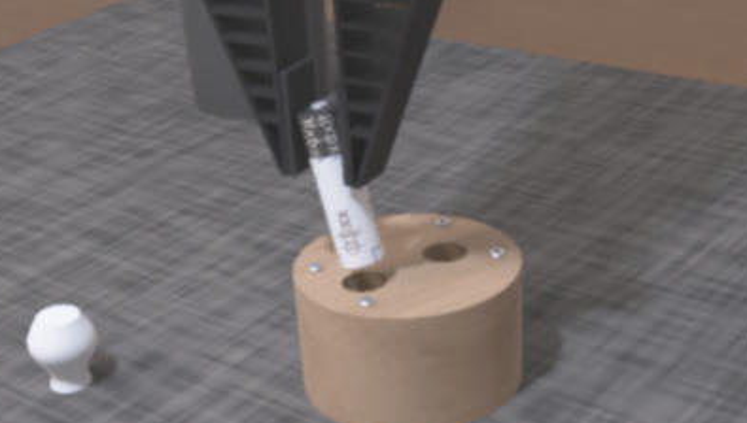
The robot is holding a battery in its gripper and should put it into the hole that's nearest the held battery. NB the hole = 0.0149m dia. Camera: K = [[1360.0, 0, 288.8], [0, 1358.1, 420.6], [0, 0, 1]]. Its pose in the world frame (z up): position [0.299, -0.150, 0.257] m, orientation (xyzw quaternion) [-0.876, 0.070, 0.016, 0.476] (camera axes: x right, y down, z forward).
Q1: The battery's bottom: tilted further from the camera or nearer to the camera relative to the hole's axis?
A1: Nearer

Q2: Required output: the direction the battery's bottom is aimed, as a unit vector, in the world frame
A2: [0.17, -0.16, -0.97]

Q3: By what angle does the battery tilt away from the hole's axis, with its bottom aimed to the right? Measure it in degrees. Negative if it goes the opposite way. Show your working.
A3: Bottom at (363, 260)
50 mm back along its center line: (319, 107)
If it were straight, that would be at (352, 108)
The difference has a component of 32.4 px to the left
At about 3.35 px/mm, that's 32.4 / 3.35 = 9.7 mm
Its upper end leans asin(9.7 / 50) = 11° that way, so its bottom points to the right
So: +11

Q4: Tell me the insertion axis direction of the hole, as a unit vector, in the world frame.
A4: [0.00, 0.00, -1.00]
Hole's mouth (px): (364, 281)
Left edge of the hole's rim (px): (341, 283)
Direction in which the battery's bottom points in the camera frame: [0.28, 0.87, 0.40]
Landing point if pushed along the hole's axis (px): (364, 281)
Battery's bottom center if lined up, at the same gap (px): (363, 260)
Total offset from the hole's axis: 0.0 mm
